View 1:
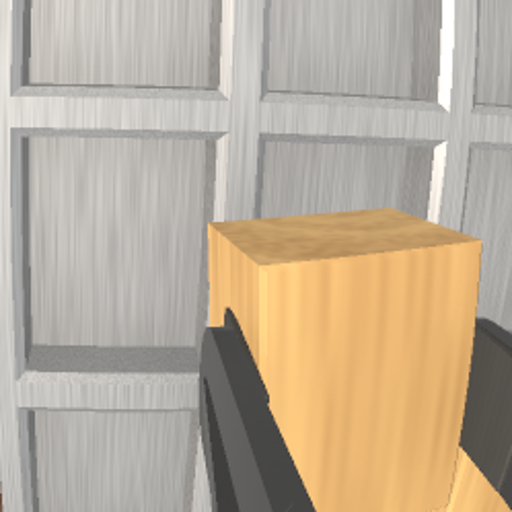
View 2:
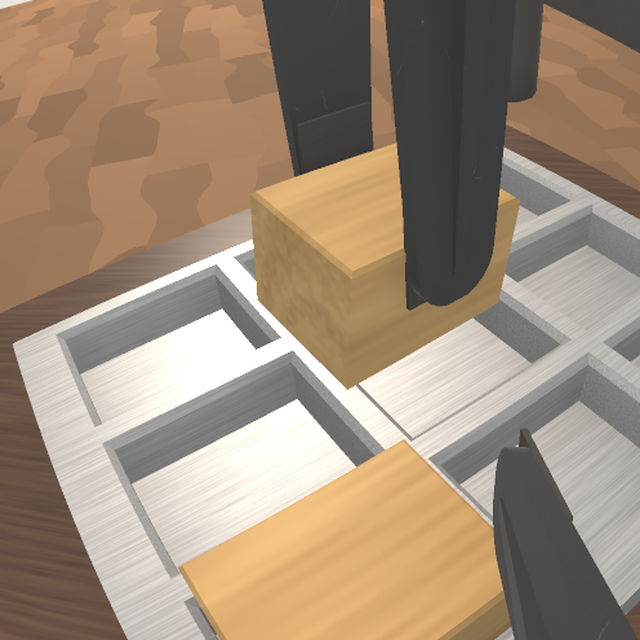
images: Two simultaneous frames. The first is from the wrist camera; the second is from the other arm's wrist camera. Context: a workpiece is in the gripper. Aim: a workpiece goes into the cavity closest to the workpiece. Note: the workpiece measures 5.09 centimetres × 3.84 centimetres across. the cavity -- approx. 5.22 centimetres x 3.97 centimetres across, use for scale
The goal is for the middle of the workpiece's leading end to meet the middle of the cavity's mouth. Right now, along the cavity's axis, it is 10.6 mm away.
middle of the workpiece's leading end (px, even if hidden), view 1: [300, 336]
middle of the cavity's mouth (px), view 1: [346, 264]
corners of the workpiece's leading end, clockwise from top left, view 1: [211, 226], [383, 211], [371, 425], [214, 452]
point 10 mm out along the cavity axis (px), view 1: [363, 279]
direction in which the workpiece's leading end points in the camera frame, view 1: [-0.11, -0.13, 0.99]
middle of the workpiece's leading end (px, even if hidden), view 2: [379, 304]
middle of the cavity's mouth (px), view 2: [443, 340]
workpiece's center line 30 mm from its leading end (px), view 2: [386, 207]
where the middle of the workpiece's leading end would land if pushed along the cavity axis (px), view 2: [380, 334]
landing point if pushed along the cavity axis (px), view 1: [287, 317]
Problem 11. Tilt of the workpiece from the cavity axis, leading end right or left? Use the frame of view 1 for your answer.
left
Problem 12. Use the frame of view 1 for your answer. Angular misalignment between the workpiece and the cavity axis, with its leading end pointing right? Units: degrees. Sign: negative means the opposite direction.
-4
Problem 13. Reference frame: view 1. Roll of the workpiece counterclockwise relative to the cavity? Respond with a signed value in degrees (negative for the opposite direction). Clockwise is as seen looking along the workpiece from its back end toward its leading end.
4
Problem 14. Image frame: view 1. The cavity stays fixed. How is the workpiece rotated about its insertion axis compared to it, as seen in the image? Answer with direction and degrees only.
counterclockwise 4 degrees
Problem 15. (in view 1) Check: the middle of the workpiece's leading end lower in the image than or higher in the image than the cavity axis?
lower
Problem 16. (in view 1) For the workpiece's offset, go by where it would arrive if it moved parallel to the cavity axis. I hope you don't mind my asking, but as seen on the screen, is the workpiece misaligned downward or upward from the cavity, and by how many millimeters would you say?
Downward, 11.6 mm
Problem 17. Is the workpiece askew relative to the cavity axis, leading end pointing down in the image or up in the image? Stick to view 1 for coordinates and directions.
down
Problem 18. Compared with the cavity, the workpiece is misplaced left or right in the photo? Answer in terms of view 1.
Left
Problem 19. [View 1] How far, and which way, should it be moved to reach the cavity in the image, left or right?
12.9 mm right
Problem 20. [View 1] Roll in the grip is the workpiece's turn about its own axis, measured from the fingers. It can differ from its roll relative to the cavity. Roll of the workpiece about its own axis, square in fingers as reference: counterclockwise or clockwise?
counterclockwise
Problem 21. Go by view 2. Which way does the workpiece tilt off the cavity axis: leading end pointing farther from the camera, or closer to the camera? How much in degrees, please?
farther, 1°
